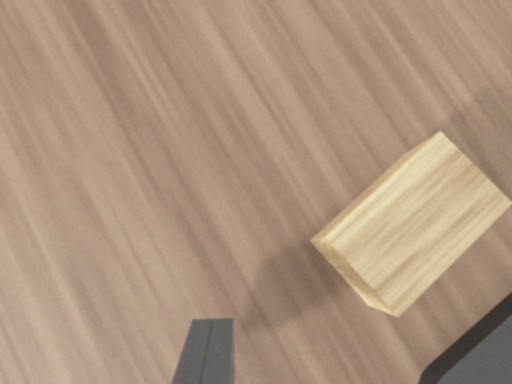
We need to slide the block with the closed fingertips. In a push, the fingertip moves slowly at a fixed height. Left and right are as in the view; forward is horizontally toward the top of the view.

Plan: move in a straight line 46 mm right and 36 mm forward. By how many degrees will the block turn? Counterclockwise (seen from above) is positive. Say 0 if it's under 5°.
-25
